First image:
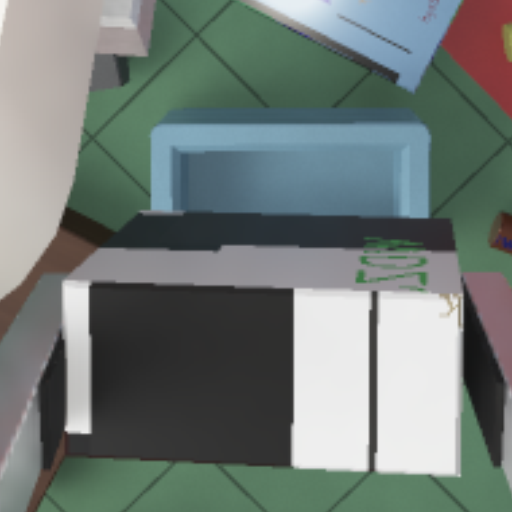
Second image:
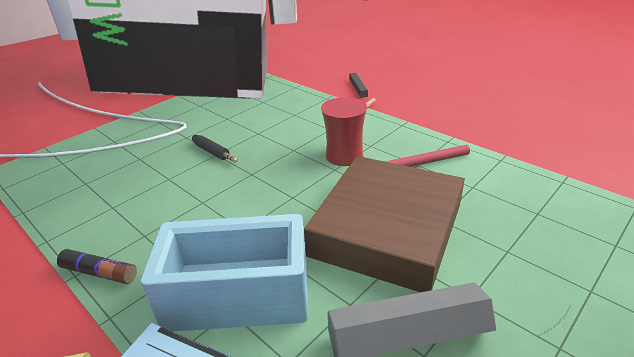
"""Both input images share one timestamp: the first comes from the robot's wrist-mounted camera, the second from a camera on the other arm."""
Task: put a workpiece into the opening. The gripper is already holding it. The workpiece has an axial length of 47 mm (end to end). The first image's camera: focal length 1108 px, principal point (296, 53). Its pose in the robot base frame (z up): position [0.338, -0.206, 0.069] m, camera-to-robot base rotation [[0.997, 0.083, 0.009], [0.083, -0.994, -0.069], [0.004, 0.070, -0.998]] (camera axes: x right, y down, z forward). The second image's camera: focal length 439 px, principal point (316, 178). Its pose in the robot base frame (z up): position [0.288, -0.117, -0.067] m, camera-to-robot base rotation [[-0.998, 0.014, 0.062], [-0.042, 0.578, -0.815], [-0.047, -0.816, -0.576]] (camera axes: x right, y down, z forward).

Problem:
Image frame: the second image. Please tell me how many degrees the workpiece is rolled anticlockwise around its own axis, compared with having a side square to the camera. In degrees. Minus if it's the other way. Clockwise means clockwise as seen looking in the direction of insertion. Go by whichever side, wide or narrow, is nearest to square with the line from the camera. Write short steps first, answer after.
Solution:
Across its leading end, its midline runs from (107, 78) to (262, 85)
Square to the camera, that would run from (103, 86) to (261, 77)
So it's rolled about 14° clockwise
So: -14

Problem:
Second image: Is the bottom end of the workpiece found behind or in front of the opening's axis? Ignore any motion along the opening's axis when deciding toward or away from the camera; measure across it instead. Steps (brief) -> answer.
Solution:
Leading end at (185, 81), opening at (227, 245)
Gap along the axis ≈ 81.8 mm
Pushed straight in, it lands at (224, 249)
Its miss has a component of 3.2 px toward the viewer
Scale that way ≈ 1.47 px/mm
Offset = 3.2 / 1.47 = 2.2 mm
So: in front

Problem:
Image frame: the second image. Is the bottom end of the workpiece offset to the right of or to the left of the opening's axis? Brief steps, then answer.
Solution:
Leading end at (185, 81), opening at (227, 245)
Gap along the axis ≈ 81.8 mm
Pushed straight in, it lands at (224, 249)
Its miss has a component of 3.1 px to the left
Scale that way ≈ 2.23 px/mm
Offset = 3.1 / 2.23 = 1.4 mm
So: left

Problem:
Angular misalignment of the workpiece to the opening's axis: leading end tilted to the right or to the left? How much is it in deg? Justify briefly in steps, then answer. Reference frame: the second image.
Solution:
Leading end at (185, 81)
20 mm back along its center line: (179, 23)
If it were straight, that would be at (172, 23)
The difference has a component of 6.6 px to the right
At about 3.16 px/mm, that's 6.6 / 3.16 = 2.1 mm
Its tail end leans asin(2.1 / 20) = 6° that way, so its leading end points to the left
So: left, 6 deg

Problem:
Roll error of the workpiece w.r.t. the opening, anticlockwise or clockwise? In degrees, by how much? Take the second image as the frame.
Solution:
0 deg

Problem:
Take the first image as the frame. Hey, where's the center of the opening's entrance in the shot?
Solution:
(290, 203)

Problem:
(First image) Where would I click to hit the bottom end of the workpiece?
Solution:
(294, 283)

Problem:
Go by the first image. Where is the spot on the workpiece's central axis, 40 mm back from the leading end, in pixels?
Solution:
(264, 362)

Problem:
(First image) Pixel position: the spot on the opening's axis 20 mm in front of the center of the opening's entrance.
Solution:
(290, 221)

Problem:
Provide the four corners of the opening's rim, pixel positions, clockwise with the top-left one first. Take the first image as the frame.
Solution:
(179, 152), (401, 152), (401, 253), (180, 254)

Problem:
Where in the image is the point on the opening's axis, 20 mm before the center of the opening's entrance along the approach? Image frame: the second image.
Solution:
(219, 212)

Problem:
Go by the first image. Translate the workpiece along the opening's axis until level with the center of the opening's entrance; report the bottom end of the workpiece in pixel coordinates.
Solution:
(293, 193)

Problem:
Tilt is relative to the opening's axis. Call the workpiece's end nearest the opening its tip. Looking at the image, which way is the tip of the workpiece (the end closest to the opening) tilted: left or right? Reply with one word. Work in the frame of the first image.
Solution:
right

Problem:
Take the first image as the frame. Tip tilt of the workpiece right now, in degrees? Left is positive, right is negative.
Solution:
-6°
